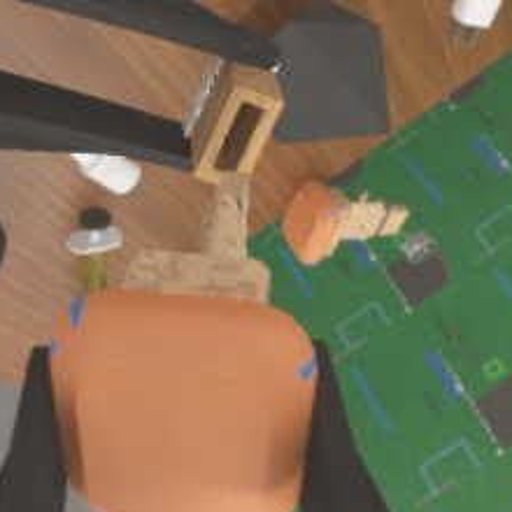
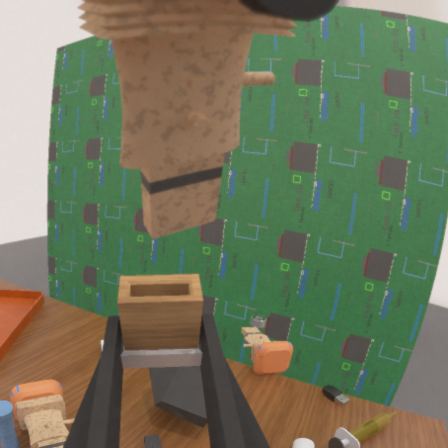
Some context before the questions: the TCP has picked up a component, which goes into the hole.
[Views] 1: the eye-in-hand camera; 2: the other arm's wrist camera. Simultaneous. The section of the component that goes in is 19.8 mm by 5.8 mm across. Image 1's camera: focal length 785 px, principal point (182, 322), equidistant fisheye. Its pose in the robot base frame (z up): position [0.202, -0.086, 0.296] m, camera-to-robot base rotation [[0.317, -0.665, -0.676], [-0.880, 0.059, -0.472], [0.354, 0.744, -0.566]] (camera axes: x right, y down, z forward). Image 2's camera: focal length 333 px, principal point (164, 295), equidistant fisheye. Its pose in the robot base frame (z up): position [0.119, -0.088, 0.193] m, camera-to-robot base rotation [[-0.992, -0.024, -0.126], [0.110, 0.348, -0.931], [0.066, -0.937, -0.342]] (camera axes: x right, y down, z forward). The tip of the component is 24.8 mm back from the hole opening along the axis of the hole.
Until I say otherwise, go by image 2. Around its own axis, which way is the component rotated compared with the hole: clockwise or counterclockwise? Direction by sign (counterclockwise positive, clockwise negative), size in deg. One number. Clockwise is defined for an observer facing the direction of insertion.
21.4
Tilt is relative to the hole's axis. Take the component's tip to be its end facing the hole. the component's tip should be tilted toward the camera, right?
yes
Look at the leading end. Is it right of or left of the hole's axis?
Right
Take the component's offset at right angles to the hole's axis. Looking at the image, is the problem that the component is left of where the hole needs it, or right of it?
It's right of it.
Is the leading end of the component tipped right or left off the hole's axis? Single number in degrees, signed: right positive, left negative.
-0.6
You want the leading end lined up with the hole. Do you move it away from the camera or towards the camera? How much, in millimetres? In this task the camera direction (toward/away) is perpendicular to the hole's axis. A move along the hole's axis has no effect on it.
Away, 0.1 mm
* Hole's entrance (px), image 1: (238, 140)
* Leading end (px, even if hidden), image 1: (235, 209)
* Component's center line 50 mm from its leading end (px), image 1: (202, 336)
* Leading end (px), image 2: (180, 223)
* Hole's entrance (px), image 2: (159, 287)
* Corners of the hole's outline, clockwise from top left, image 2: (130, 282), (189, 281), (190, 293), (129, 294)
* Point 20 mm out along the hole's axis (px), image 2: (158, 237)
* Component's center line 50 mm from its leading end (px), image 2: (187, 45)
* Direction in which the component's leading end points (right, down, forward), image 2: [0.00, 0.57, 0.82]
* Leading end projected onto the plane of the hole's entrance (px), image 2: (178, 288)
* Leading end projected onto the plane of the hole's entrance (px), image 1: (227, 160)
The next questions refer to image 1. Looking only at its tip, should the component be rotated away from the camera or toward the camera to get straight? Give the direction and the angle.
Toward the camera, 6.2°
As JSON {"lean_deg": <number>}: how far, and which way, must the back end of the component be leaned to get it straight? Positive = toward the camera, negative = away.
{"lean_deg": -6.2}
